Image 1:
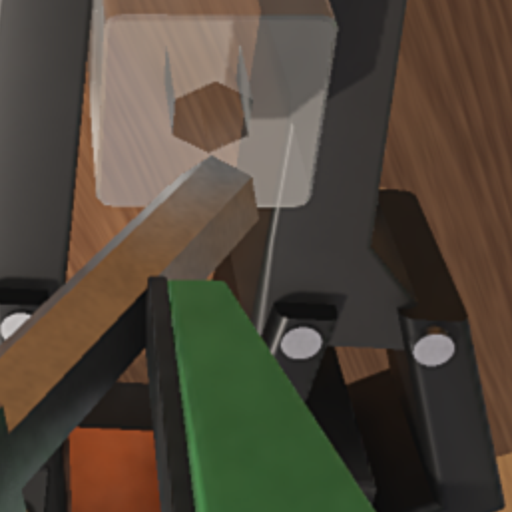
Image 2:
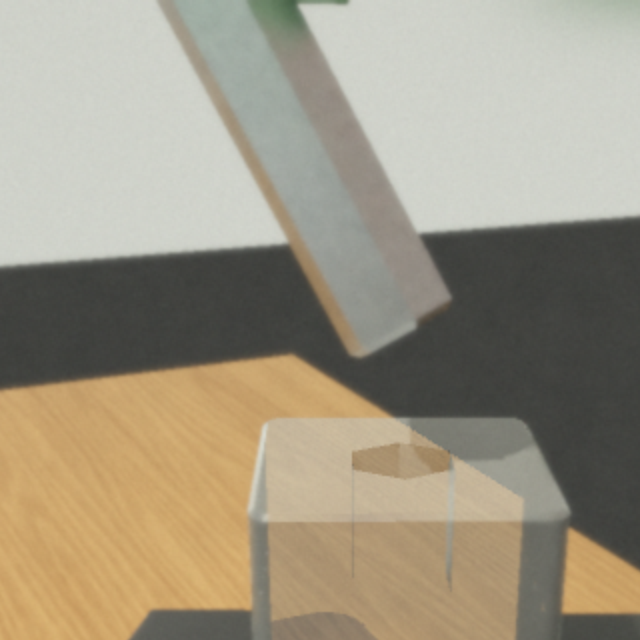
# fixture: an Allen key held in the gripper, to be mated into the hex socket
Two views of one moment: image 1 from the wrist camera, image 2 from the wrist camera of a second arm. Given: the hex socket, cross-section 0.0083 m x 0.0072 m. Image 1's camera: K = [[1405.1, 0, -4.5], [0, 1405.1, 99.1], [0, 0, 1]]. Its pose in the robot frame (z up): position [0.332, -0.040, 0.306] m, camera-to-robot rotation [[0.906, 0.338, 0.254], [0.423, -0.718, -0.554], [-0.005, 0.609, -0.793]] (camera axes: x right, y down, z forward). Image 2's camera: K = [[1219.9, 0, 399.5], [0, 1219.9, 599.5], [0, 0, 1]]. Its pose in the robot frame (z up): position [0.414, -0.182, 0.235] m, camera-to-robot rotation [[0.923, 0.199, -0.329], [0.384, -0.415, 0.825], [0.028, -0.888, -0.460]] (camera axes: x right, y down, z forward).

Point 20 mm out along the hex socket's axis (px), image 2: [406, 165]
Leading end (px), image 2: [403, 333]
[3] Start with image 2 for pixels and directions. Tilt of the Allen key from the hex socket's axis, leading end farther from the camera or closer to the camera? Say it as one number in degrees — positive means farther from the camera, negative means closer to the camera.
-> -11
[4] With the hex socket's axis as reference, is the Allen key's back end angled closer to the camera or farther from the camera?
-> Farther
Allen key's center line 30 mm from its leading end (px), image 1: [64, 356]
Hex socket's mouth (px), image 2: [402, 460]
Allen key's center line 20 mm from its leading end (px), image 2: [252, 52]
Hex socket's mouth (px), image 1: [212, 117]
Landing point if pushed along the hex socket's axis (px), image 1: [209, 131]
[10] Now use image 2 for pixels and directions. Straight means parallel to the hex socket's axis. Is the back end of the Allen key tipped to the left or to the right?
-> left
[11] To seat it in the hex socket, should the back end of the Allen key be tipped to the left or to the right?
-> right
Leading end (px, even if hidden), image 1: [220, 195]
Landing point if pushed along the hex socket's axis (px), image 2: [401, 467]
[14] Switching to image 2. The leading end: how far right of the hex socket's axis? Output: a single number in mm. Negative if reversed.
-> -0.1
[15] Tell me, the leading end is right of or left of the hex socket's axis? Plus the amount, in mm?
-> Left, 0.1 mm
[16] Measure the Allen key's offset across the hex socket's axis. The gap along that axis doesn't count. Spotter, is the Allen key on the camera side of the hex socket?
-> Yes
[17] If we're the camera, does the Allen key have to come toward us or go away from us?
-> away from us
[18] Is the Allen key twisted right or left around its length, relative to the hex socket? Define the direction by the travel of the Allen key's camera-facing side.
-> Right
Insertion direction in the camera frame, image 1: [0.02, -0.57, 0.82]
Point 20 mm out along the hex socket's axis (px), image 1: [238, 260]
